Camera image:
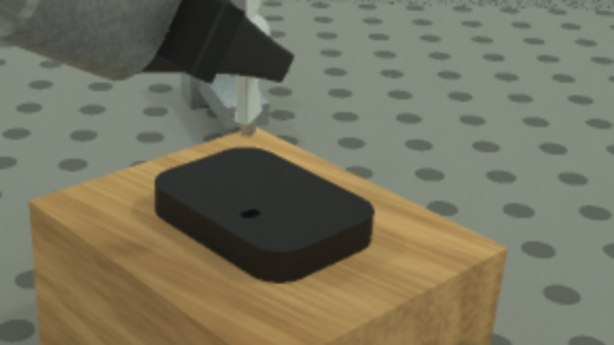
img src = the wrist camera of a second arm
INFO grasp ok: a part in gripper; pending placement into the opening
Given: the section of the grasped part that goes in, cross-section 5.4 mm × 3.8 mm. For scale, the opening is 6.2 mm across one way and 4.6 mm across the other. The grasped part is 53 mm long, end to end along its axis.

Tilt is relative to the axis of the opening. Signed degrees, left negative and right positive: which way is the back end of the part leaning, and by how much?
-2.4°
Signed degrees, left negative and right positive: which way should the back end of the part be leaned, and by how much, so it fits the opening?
+2.4°
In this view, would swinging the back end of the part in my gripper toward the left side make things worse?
Yes
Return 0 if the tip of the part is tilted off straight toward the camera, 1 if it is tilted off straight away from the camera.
1
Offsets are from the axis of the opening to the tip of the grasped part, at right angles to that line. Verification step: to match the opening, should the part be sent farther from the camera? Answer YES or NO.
YES
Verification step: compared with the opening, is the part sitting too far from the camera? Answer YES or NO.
NO
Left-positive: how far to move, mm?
-1.4 mm
